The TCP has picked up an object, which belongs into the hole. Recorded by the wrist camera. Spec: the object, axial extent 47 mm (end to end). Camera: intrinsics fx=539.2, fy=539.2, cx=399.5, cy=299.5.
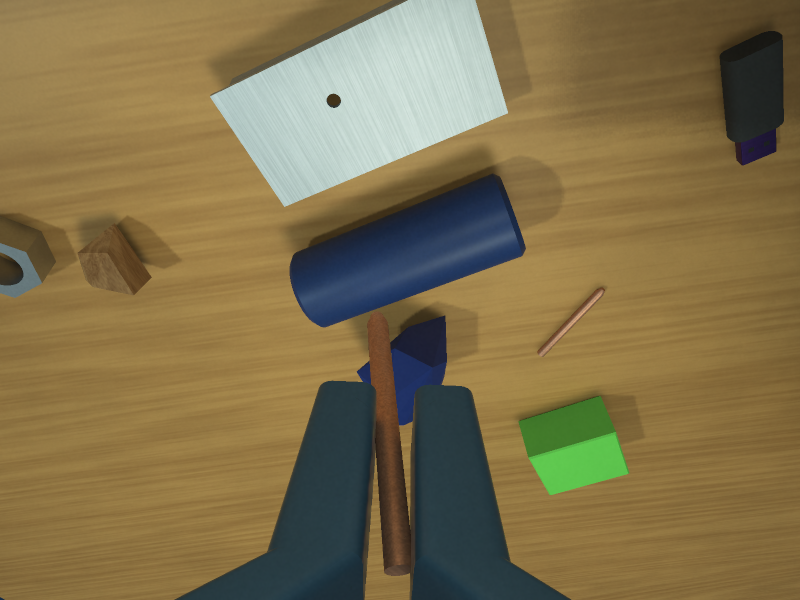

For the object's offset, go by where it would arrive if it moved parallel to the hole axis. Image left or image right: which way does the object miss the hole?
Image right
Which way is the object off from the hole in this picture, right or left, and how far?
Right, 10.0 mm
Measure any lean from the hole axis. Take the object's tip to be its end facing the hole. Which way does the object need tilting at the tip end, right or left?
Right
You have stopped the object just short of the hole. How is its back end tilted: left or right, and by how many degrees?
Right, 2°
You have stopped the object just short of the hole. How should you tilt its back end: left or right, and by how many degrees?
Left, 2°
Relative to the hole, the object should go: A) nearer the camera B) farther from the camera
A
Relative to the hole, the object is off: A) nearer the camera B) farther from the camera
B
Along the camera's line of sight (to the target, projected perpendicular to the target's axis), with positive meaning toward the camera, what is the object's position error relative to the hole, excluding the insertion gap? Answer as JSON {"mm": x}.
{"mm": -6.5}
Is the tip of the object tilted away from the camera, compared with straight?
No
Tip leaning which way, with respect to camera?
Toward the camera.
